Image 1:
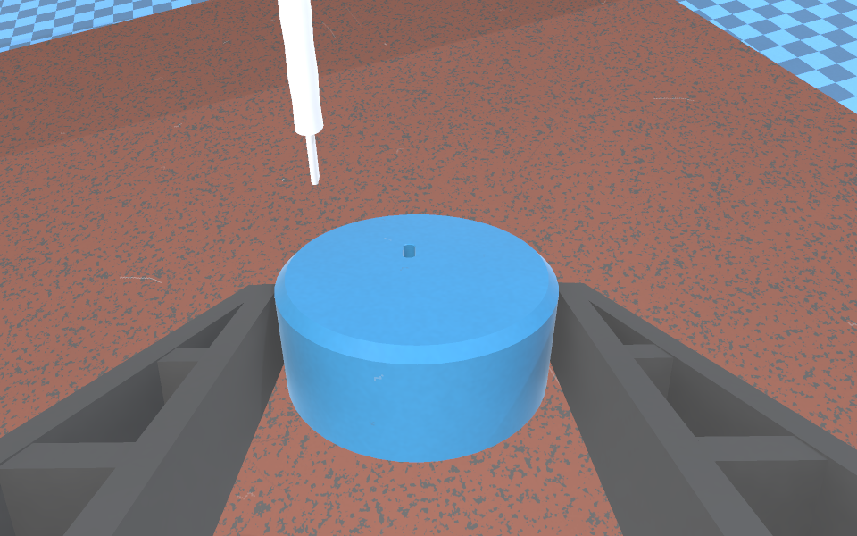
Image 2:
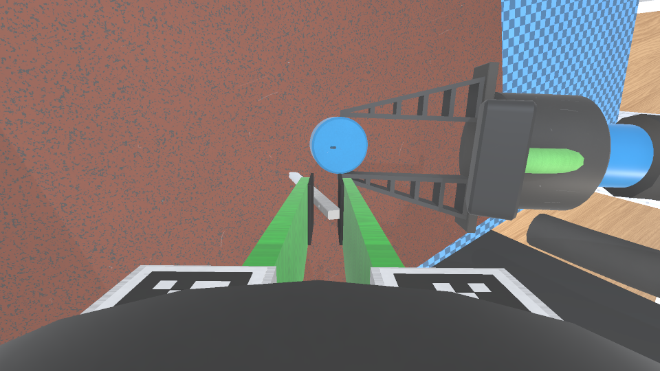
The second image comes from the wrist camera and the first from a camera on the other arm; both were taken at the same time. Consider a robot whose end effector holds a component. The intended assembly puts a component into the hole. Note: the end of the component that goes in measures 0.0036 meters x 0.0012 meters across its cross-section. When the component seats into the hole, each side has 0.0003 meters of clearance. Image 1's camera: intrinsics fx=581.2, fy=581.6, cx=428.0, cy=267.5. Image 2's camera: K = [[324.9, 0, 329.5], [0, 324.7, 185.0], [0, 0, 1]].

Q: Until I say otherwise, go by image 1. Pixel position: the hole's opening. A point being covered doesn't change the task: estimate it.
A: (409, 250)
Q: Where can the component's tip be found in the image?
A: (315, 180)
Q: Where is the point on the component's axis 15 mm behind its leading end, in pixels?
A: (305, 98)
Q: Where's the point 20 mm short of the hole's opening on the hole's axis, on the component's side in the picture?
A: (407, 106)
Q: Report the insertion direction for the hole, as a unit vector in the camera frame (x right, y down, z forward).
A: [-0.01, 0.87, 0.49]
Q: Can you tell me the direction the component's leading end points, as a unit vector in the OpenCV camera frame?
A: [-0.01, 0.79, 0.61]
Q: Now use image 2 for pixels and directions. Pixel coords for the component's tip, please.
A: (291, 173)
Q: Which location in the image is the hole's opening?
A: (333, 147)
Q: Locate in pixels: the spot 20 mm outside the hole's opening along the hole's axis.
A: (338, 151)
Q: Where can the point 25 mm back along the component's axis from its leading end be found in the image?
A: (299, 180)
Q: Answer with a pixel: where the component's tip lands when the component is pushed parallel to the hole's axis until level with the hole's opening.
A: (291, 172)
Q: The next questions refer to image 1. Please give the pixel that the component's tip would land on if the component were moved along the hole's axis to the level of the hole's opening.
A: (315, 182)
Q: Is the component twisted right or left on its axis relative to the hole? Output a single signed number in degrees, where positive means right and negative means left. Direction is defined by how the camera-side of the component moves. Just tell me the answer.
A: 1
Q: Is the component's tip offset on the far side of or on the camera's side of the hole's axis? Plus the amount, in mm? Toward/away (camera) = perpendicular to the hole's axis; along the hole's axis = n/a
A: 28.3 mm to the far side
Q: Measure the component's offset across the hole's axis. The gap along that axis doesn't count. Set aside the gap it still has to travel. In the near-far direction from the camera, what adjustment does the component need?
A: Move it nearer the camera.
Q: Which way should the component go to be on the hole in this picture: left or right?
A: right
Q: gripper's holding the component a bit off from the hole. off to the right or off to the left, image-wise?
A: to the left
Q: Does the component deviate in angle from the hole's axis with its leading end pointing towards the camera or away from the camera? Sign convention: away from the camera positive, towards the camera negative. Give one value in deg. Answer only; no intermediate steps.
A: 8
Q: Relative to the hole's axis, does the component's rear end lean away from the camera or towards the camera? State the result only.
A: towards
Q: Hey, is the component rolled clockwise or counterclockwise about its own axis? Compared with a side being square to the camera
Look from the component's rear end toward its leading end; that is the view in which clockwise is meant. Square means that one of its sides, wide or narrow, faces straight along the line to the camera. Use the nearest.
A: clockwise
